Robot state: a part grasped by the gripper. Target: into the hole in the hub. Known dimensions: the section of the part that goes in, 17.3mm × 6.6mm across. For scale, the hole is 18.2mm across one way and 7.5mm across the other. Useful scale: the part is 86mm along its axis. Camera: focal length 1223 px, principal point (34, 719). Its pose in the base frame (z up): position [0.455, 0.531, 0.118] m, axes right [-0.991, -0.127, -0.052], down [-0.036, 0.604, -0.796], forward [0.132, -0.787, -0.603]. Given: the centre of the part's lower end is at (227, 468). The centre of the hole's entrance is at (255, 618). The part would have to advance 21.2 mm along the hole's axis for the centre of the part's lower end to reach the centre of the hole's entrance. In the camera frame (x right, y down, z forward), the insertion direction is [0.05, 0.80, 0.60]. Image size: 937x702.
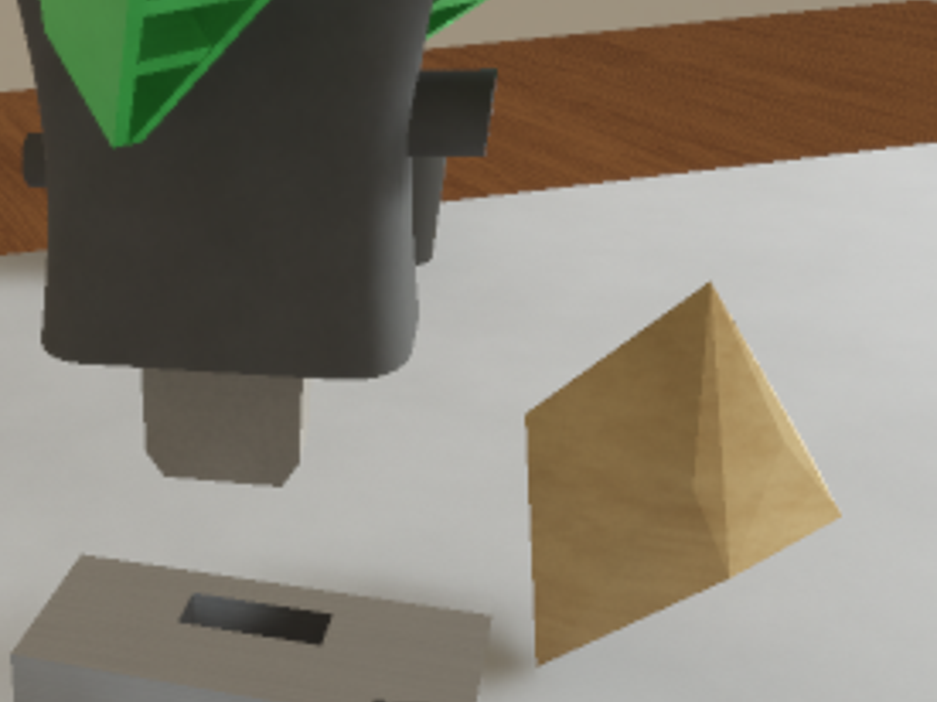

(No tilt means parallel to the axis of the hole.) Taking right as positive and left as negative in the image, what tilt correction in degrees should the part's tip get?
-2°

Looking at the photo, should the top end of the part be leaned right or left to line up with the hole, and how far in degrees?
Right, 2°

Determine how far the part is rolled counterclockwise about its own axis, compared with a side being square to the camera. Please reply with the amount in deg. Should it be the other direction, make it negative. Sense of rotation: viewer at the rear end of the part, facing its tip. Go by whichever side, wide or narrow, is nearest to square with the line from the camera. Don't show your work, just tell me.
-12

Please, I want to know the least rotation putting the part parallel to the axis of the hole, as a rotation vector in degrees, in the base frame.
[9, -3, 0]

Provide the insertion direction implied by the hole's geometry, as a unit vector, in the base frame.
[0.00, 0.00, -1.00]

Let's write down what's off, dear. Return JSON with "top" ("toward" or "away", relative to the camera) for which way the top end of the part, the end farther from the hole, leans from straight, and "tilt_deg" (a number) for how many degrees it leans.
{"top": "toward", "tilt_deg": 9}

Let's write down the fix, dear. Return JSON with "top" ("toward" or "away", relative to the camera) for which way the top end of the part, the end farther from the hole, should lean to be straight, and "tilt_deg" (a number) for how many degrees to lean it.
{"top": "away", "tilt_deg": 9}
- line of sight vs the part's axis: 55°
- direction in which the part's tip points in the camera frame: [0.12, 0.69, 0.72]
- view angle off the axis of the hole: 58°
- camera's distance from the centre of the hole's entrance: 15.8 cm
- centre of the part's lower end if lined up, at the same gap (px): (265, 463)
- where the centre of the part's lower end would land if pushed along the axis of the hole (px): (219, 623)
